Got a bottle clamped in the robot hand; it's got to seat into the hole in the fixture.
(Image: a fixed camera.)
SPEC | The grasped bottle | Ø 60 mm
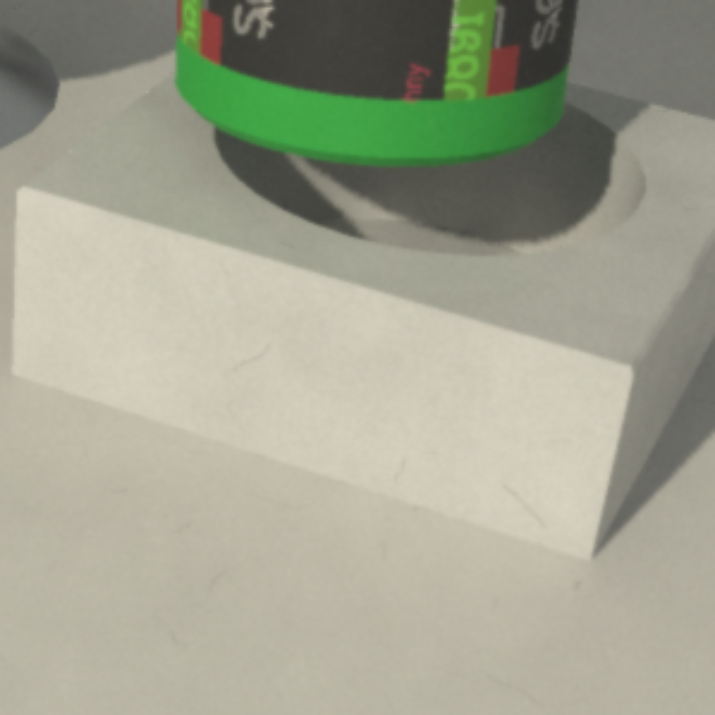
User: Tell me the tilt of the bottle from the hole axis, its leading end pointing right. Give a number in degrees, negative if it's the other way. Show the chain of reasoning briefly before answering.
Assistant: Leading end at (368, 102)
10 mm back along its center line: (373, 38)
If it were straight, that would be at (376, 40)
The difference has a component of 3.0 px left
At about 6.58 px/mm, that's 3.0 / 6.58 = 0.5 mm
Its back end leans asin(0.5 / 10) = 3° that way, so its leading end points right
So: 3
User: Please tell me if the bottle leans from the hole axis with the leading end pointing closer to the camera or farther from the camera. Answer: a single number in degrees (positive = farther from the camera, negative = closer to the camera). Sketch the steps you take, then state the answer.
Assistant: If it were straight, the bottle would be seen about 67° from end-on
It's seen about 72° from end-on
Its back end leans 72 - 67 = 5° farther from the camera, so its leading end points closer to the camera
So: -5
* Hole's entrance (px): (430, 150)
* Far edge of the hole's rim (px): (439, 66)
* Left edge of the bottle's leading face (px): (189, 85)
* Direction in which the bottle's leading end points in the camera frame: [-0.07, 0.85, 0.52]
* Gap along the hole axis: 7.4 mm
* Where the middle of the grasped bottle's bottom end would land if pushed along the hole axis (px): (362, 145)
